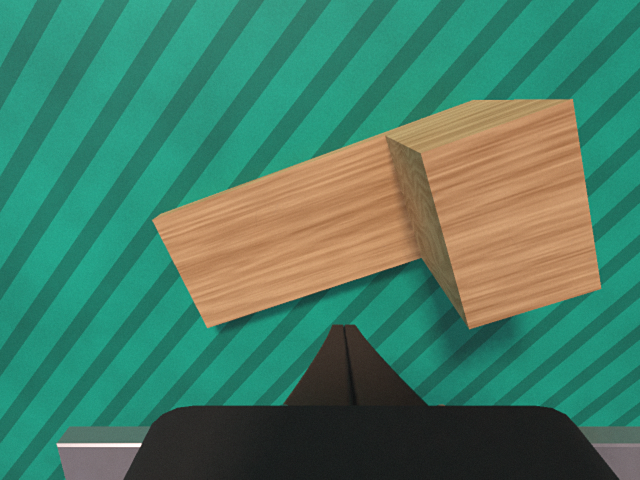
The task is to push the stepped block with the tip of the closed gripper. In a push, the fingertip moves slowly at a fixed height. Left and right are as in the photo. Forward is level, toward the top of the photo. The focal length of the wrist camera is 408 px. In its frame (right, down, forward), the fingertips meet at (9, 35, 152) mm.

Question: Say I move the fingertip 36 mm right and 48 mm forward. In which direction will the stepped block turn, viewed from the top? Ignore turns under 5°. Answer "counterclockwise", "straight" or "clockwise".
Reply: counterclockwise
